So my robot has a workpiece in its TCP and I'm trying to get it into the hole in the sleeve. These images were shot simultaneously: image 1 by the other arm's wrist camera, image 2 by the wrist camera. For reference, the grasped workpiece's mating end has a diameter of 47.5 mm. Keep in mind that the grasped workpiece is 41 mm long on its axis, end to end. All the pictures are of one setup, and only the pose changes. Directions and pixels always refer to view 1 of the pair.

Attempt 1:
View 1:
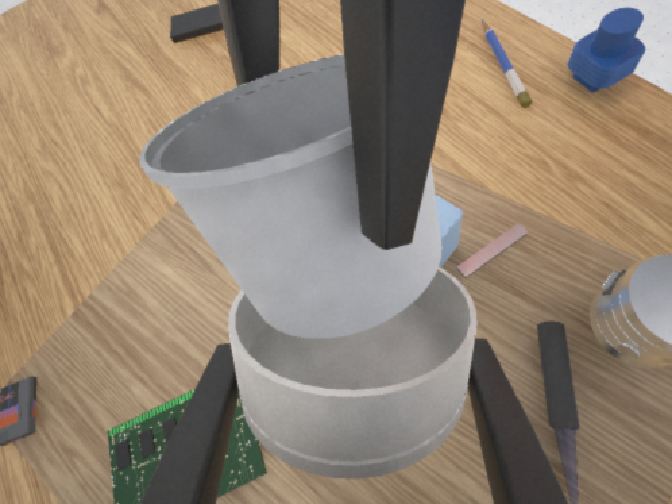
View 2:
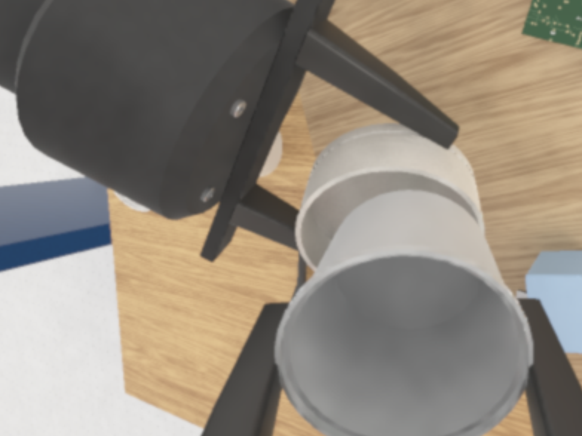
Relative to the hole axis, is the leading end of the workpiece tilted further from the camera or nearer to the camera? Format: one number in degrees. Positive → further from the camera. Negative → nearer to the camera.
10.9

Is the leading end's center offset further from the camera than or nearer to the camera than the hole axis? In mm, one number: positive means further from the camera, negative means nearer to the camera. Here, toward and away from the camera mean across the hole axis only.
5.4

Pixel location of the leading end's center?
[345, 259]

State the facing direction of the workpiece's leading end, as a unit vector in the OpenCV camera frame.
[0.25, 0.78, 0.58]

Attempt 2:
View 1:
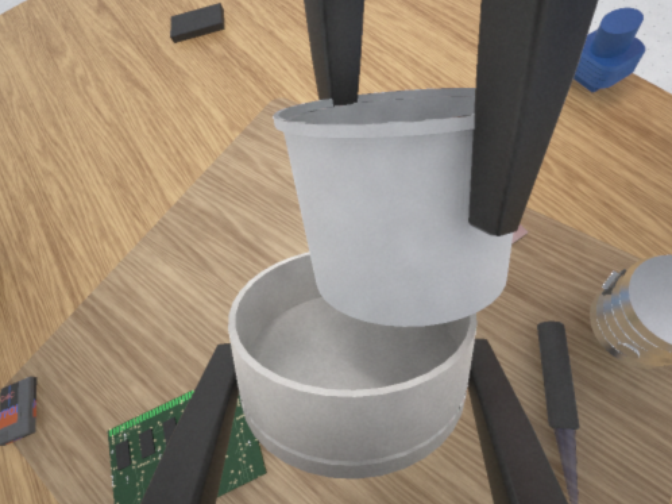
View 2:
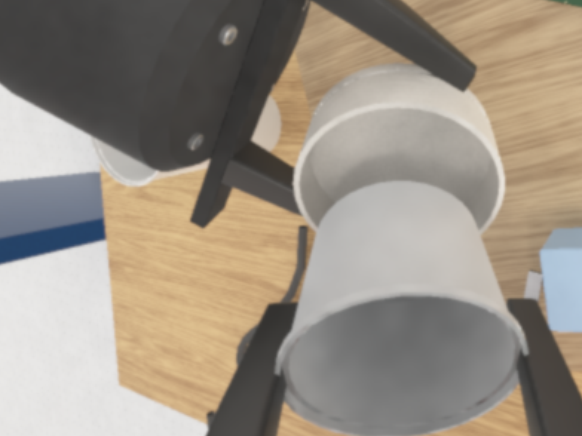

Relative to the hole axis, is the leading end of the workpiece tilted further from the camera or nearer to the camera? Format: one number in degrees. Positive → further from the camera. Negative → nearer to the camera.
-0.3

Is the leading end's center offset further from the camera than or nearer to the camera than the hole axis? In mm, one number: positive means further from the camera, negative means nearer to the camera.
7.8

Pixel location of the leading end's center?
[409, 267]

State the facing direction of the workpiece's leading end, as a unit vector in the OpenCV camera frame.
[0.08, 0.91, 0.41]
